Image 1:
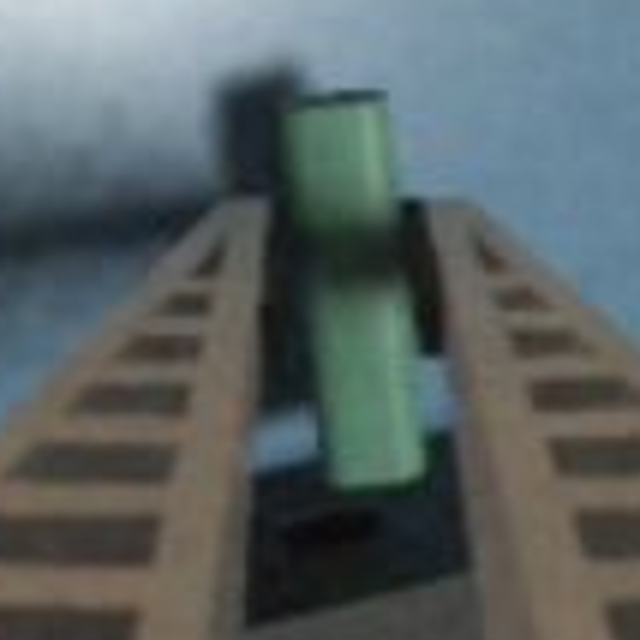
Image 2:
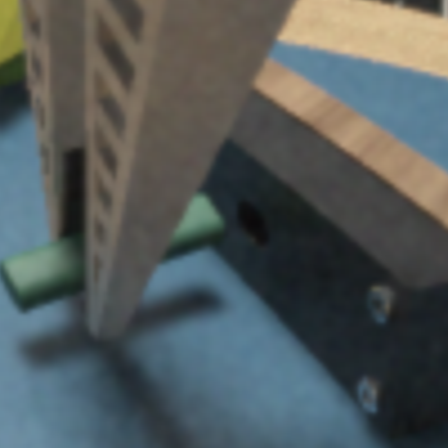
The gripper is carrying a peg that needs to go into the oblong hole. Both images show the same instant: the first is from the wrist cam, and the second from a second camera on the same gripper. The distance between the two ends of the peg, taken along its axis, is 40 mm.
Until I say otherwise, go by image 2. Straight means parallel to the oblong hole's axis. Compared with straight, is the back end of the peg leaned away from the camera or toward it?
Toward the camera
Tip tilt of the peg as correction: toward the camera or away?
As correction, the tip should be tilted 3° toward the camera.
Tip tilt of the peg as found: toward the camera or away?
As found, the tip is tilted 3° away from the camera.
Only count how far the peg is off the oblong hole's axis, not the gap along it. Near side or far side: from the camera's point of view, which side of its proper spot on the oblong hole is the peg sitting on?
Far side
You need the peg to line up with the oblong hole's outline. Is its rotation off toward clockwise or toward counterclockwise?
It's off toward clockwise.
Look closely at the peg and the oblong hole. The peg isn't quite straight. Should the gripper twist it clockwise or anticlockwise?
anticlockwise
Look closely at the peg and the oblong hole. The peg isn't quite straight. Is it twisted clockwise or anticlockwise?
clockwise
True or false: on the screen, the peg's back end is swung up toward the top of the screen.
False
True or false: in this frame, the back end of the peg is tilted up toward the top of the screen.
False
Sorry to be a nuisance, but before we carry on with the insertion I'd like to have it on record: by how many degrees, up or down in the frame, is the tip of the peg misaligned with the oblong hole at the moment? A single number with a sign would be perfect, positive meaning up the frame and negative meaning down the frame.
+5°
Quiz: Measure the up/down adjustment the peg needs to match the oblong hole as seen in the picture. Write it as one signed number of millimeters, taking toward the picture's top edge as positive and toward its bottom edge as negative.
-2.6 mm
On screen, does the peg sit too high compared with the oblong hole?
Yes
